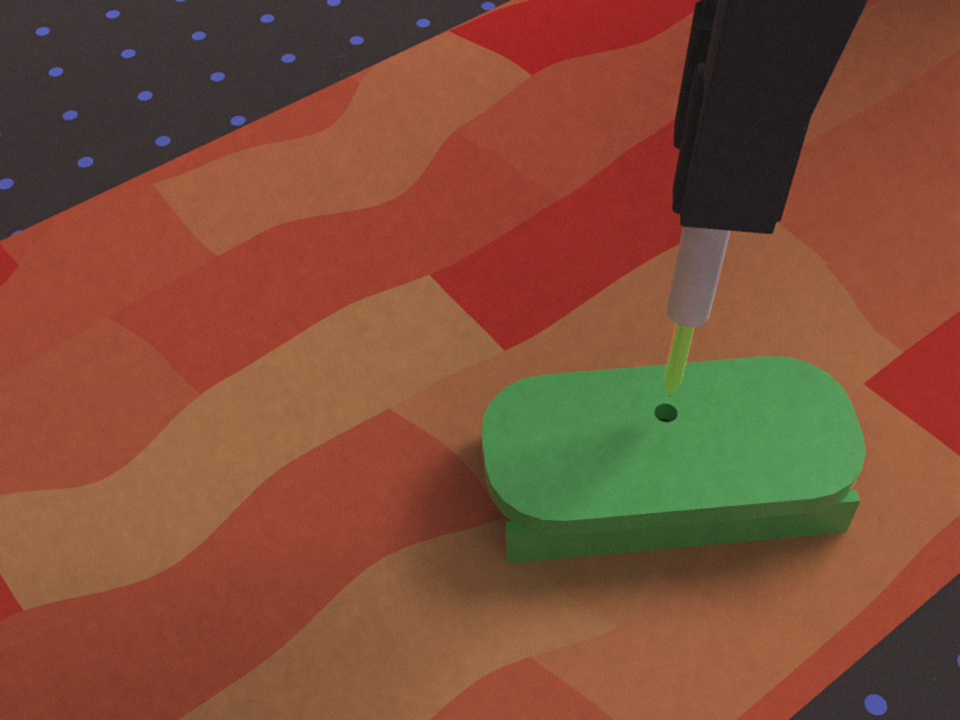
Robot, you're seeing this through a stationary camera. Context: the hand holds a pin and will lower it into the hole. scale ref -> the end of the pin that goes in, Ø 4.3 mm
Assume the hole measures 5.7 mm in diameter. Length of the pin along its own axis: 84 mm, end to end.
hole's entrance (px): (665, 412)
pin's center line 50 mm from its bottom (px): (701, 251)
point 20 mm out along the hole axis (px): (675, 361)
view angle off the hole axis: 37.2°
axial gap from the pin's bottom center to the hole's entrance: 8 mm
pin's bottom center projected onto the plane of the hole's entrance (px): (665, 415)
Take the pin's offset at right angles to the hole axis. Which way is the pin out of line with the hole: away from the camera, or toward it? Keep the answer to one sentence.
It is out of line toward the camera.
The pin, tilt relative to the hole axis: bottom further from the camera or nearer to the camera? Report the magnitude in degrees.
further, 0.7°
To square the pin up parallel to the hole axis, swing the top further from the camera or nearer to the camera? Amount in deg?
further, 0.7°
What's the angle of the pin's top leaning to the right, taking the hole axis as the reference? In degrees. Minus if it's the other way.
1.3
